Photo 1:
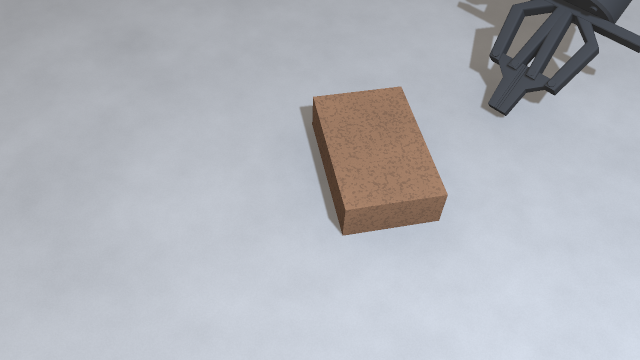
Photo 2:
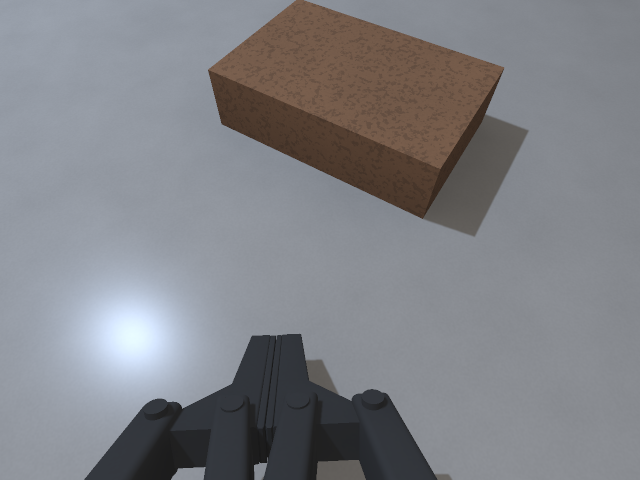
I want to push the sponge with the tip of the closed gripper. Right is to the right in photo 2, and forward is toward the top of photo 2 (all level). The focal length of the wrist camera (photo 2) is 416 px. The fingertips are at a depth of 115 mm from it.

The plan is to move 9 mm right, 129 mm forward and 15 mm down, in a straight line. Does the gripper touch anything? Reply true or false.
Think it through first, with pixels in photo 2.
Path of the gripper's tip: (277, 349) to (313, 93)
Height above the table: 7 mm to -8 mm
After 30 mm, a finger hits the table at (296, 276).
Answer: true
